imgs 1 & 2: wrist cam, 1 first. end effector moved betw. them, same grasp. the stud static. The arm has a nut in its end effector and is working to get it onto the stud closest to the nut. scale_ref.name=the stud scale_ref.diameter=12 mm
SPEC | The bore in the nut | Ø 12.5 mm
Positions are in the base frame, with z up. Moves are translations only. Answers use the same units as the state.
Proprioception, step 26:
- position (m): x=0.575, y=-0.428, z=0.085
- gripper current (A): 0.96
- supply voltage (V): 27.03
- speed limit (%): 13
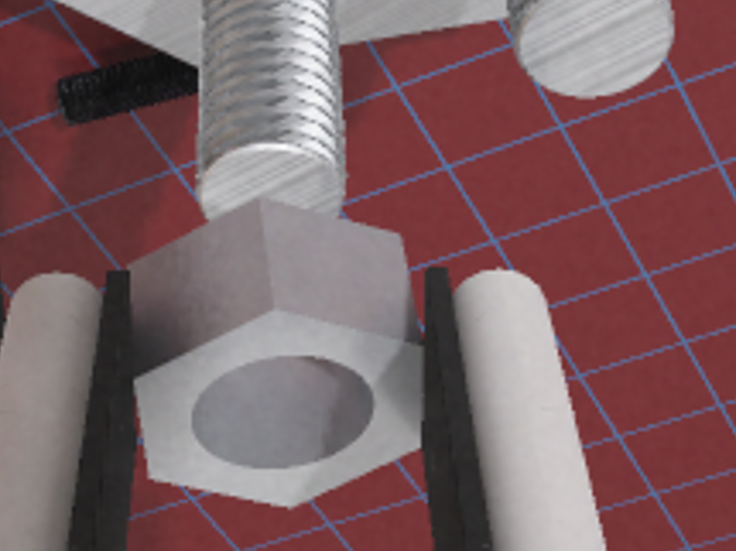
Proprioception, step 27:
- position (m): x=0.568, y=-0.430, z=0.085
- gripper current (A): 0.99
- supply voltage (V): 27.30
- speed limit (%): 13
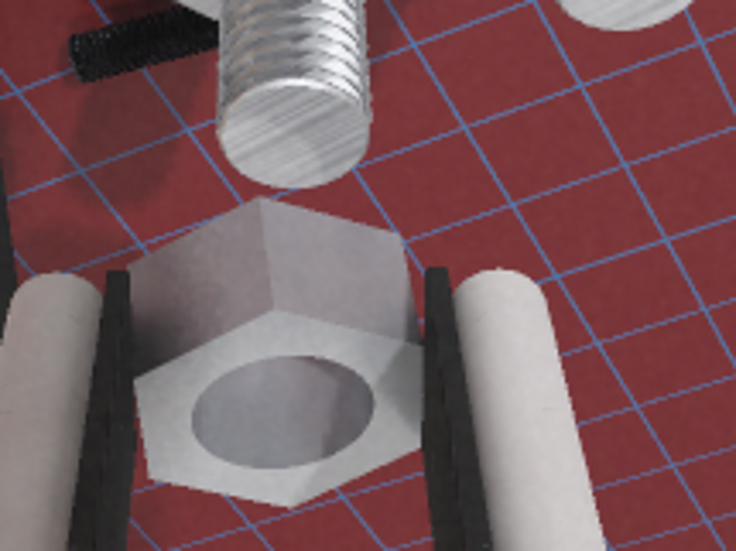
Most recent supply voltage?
27.30 V
